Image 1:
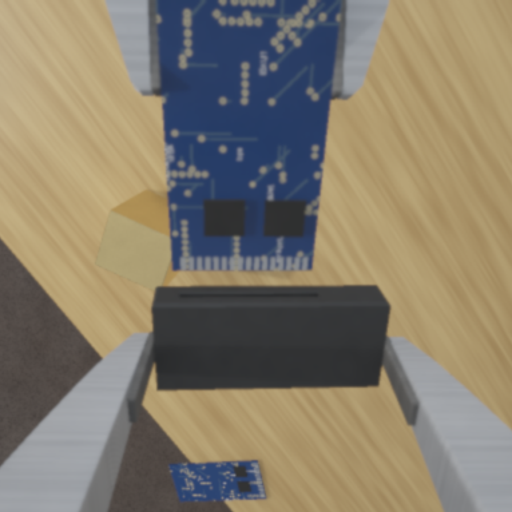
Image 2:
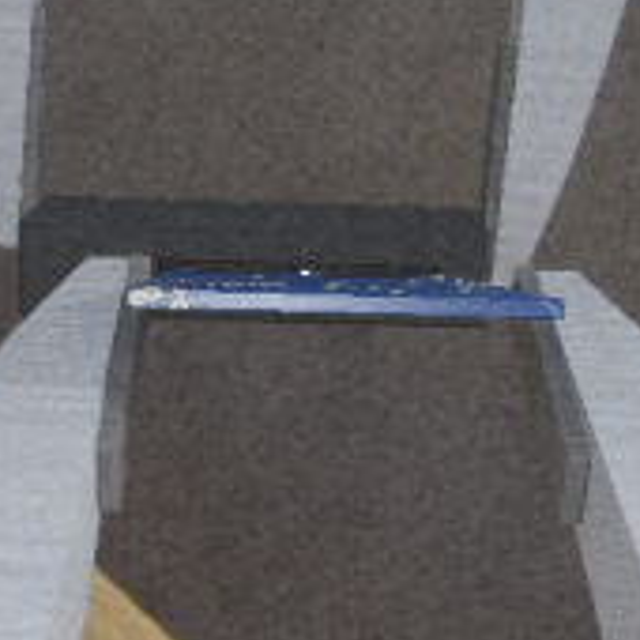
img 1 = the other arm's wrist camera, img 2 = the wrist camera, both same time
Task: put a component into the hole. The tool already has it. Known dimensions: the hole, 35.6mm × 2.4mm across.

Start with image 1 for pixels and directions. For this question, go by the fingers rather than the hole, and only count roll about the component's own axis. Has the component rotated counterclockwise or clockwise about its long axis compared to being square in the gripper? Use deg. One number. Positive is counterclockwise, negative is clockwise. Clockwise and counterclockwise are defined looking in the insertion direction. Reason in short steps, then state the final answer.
Across its tip, its midline runs from (172, 269) to (311, 269)
Square in the fingers, that would run from (172, 269) to (311, 269)
So it's rolled about 0°
Answer: 0

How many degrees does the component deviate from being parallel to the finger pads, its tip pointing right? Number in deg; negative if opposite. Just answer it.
0

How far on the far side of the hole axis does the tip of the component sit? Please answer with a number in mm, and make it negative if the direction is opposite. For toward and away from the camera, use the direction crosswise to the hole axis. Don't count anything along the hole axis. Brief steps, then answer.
Tip at (242, 269), hole at (249, 294)
Gap along the axis ≈ 7.0 mm
Pushed straight in, it lands at (242, 295)
Its miss has a component of 1.4 px towards the camera
Scale that way ≈ 1.6 px/mm
Offset = 1.4 / 1.6 = 0.9 mm
Answer: -0.9

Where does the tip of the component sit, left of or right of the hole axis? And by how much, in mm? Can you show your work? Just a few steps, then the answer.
Tip at (242, 269), hole at (249, 294)
Gap along the axis ≈ 7.0 mm
Pushed straight in, it lands at (242, 295)
Its miss has a component of 7.4 px left
Scale that way ≈ 3.91 px/mm
Offset = 7.4 / 3.91 = 1.9 mm
Answer: left, 1.9 mm

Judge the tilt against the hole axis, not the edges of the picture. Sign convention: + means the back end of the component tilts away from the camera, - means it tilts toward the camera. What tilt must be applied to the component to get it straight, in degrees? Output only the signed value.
+9

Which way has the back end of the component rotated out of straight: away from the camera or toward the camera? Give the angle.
Toward the camera, 9°
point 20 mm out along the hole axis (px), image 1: (251, 217)
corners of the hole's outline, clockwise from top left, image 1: (179, 292), (317, 291), (319, 295), (179, 296)
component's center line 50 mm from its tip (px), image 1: (248, 49)
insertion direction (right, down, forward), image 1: [-0.02, 0.89, 0.46]
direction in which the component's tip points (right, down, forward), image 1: [-0.03, 0.80, 0.60]
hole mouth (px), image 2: (298, 275)
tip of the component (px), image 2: (315, 280)
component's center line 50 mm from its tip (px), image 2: (334, 295)
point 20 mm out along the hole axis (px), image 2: (301, 307)
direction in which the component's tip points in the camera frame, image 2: [-0.01, 0.02, 1.00]
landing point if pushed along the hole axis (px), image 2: (313, 269)
